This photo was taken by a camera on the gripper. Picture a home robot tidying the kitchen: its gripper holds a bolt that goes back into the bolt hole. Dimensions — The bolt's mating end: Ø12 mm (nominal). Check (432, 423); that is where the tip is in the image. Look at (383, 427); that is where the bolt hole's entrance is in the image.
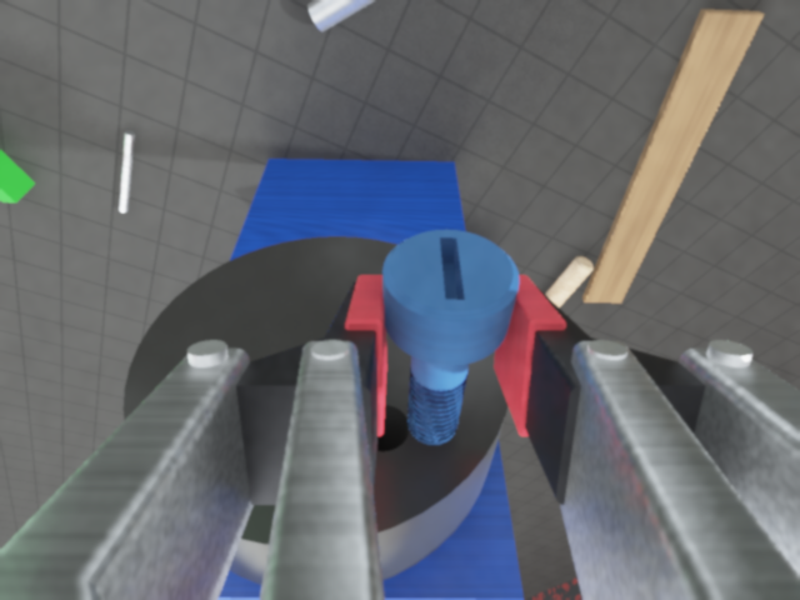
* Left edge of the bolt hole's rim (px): (356, 425)
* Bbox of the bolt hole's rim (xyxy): [356, 404, 409, 451]
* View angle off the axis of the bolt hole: 31 degrees
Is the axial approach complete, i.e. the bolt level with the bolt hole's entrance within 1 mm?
Yes
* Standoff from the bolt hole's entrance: 0.1 mm
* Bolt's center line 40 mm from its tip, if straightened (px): (446, 303)
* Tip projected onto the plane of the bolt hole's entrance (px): (432, 423)
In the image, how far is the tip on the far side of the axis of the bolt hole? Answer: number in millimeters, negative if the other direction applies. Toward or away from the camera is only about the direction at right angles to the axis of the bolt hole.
1.8
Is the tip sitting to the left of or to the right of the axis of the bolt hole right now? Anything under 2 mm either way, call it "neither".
Right
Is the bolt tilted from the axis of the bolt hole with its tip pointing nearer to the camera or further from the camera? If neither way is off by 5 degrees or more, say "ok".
ok
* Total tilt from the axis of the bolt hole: 0 degrees
